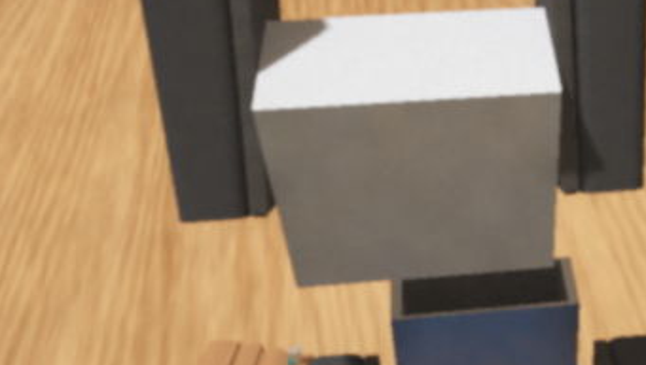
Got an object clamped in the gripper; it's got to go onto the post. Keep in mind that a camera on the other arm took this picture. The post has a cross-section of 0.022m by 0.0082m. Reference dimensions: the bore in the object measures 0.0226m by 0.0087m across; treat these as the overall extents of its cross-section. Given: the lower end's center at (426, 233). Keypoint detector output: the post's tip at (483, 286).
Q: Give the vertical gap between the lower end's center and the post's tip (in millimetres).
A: 9.6 mm

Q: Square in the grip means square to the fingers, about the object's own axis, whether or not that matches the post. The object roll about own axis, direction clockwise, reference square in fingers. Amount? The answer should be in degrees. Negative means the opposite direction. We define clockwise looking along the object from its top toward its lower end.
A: 0

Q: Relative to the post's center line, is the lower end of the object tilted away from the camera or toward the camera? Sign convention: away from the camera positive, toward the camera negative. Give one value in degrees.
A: 7

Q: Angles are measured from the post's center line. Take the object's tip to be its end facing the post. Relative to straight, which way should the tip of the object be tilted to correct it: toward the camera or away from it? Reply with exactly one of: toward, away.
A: toward

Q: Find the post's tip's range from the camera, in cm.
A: 11.5 cm

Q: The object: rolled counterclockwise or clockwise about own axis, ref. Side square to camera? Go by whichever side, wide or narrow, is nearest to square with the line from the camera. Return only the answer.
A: clockwise

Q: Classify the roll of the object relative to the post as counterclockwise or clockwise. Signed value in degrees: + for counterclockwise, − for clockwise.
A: 0

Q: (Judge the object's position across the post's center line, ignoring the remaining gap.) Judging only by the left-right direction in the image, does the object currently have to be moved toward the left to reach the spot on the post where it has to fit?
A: No

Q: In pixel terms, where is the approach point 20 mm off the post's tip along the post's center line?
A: (478, 152)

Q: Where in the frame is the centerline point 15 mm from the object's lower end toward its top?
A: (416, 133)

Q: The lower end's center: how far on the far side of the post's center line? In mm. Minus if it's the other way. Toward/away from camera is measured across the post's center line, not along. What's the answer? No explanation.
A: -0.5

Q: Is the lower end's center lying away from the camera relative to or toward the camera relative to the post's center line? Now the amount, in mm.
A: toward, 0.5 mm
